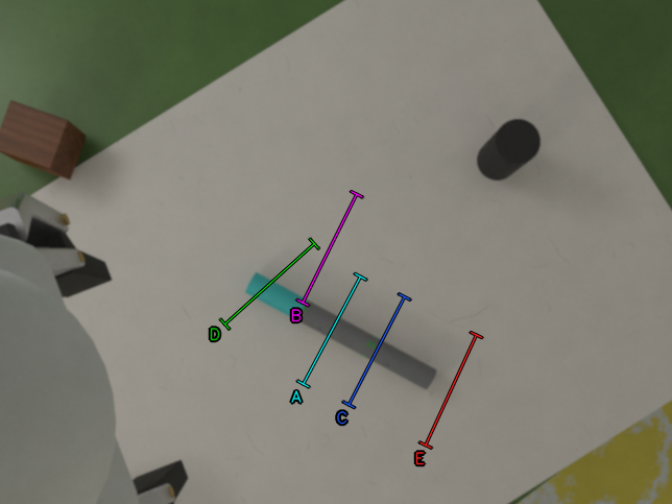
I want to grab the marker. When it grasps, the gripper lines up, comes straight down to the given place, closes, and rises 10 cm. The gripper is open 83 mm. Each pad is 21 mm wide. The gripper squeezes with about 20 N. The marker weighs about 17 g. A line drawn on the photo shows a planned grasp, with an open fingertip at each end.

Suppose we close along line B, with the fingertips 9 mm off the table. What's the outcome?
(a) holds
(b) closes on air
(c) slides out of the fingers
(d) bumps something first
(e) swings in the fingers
d
